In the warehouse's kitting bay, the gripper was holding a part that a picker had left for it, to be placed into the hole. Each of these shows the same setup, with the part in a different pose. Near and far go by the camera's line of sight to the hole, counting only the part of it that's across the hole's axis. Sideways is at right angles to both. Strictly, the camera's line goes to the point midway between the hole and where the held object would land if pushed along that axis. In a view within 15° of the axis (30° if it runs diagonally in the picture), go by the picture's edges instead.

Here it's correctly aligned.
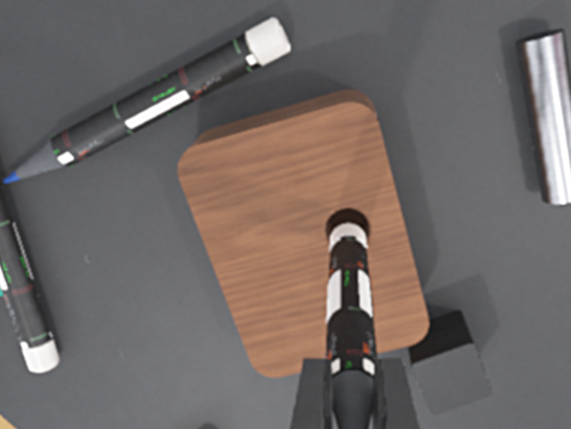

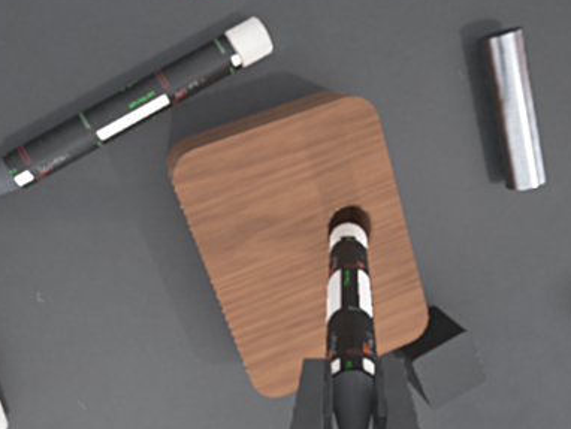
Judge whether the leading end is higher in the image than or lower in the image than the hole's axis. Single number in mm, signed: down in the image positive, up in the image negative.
+3.1

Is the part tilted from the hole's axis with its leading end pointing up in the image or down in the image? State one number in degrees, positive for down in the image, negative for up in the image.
-4

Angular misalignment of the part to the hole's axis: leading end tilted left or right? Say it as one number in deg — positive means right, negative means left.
+18

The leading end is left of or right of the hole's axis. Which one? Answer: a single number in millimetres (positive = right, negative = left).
-3.1

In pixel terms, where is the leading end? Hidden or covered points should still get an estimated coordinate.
[348, 239]

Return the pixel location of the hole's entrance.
[350, 228]

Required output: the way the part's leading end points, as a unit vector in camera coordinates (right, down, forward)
[0.00, -0.42, 0.91]

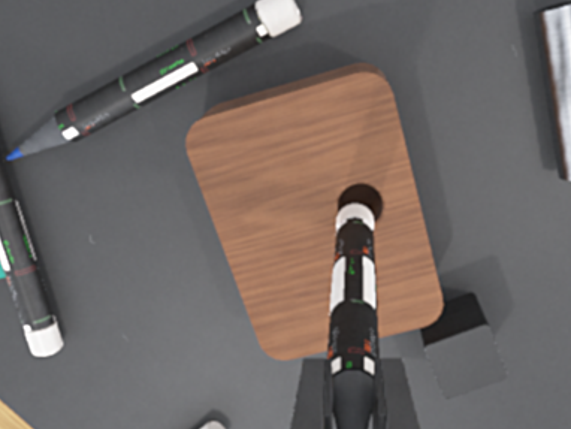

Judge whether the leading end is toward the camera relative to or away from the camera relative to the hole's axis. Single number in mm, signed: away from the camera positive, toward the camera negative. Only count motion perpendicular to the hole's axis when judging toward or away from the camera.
+2.9

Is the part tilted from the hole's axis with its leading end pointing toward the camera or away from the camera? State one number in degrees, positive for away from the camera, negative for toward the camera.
-4

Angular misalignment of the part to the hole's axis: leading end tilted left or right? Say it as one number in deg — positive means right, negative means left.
+2

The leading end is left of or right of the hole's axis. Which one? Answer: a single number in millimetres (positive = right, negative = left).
-2.7

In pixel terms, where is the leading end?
[355, 220]

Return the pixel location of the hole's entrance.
[360, 206]

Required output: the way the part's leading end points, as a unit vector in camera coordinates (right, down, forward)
[0.02, -0.48, 0.88]

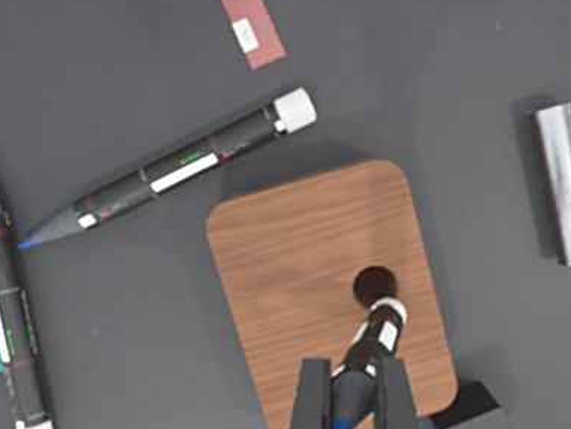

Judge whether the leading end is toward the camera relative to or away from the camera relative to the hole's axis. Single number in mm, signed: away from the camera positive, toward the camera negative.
+12.3

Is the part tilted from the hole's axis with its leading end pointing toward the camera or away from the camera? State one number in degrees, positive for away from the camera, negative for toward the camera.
+9

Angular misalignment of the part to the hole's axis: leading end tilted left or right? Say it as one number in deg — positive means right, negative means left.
+9

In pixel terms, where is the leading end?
[388, 315]

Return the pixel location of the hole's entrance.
[375, 287]

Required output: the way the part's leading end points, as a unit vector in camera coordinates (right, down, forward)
[0.15, -0.15, 0.98]

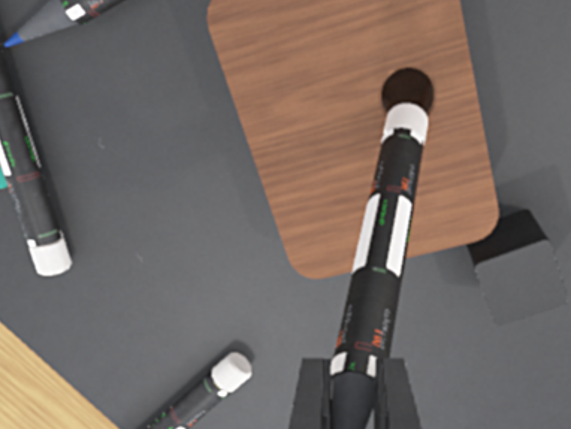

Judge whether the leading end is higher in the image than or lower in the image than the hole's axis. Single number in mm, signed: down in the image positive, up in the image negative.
+7.9

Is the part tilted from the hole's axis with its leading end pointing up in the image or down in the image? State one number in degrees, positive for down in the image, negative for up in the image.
-24

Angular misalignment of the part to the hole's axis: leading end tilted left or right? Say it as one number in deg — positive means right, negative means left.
+9

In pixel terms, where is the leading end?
[407, 119]

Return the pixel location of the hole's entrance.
[407, 95]

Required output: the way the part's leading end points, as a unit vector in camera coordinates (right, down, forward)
[0.18, -0.77, 0.62]

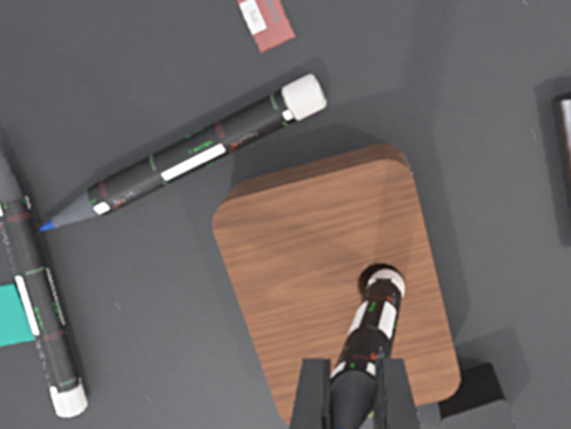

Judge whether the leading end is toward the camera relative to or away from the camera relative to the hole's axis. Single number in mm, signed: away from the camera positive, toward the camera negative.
-0.6

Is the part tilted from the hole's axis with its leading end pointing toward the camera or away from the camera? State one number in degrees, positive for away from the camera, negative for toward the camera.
+8

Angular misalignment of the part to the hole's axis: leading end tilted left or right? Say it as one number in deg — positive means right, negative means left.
+5

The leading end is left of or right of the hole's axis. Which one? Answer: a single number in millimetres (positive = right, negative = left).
+2.6

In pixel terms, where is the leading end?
[386, 286]

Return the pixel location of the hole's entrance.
[380, 284]

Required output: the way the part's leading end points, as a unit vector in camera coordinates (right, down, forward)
[0.14, -0.25, 0.96]

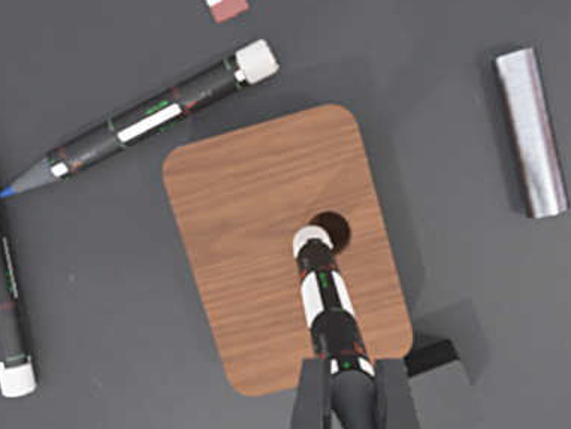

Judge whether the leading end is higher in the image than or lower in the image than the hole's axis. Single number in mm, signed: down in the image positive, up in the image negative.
+2.2

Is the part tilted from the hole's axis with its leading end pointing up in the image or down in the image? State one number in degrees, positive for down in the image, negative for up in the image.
-13

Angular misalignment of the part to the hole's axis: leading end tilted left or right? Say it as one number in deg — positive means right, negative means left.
-9

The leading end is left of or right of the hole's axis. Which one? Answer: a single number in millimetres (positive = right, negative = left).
-6.5

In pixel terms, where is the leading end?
[311, 242]

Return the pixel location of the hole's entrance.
[328, 233]

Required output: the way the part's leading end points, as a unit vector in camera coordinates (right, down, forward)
[-0.13, -0.41, 0.90]

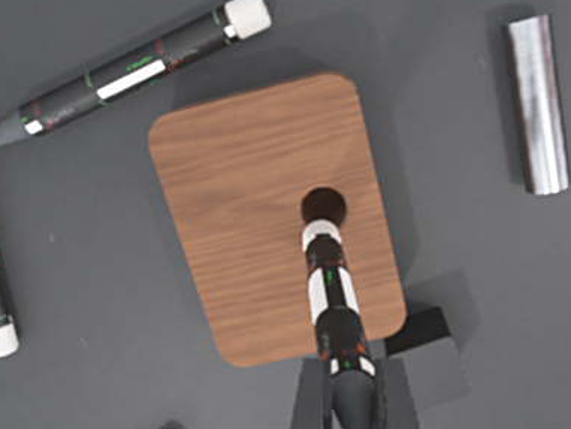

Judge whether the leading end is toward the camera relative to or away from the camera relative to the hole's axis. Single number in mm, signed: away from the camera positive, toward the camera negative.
+10.1

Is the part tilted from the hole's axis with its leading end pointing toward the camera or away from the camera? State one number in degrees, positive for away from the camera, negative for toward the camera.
-4

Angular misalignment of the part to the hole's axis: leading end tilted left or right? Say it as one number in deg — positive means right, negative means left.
-6

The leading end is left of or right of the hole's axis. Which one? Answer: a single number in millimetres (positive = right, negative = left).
-0.1

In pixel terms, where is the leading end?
[320, 236]

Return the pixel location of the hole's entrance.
[323, 210]

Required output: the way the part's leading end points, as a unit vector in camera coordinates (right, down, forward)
[-0.10, -0.43, 0.90]
